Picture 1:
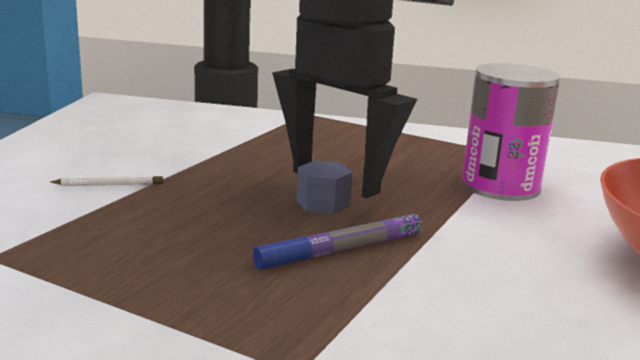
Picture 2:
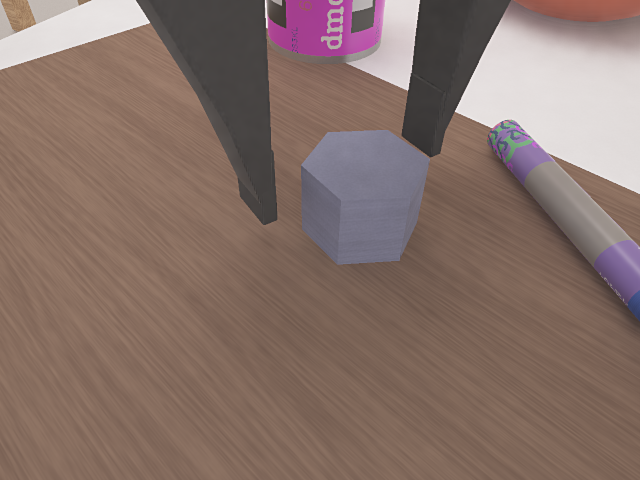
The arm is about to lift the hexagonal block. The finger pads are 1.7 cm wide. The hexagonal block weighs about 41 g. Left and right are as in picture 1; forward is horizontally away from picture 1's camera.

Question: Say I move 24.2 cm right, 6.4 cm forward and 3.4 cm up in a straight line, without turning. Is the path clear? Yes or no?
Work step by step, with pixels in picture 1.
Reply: Path of the gripper's tip: [335, 182] to [592, 135]
Height above the table: 1.7 cm to 5.1 cm
After 12.5 cm, a finger hits the can at [526, 81].
Answer: No
